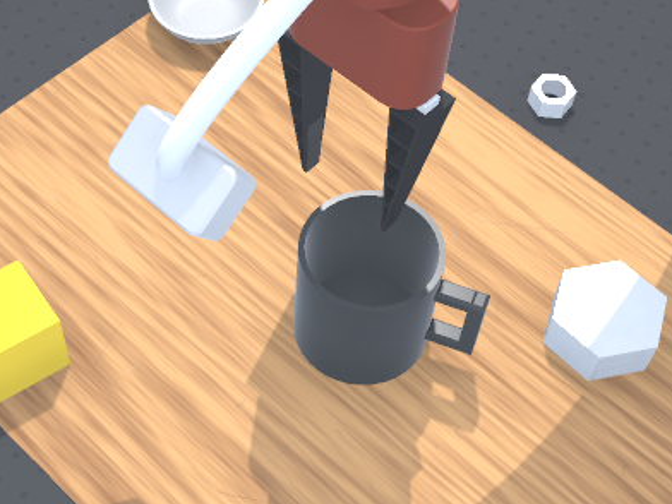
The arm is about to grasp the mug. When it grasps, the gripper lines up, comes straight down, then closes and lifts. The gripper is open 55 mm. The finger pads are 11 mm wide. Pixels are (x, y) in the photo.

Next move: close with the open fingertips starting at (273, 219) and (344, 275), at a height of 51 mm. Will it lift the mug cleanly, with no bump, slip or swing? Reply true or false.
true
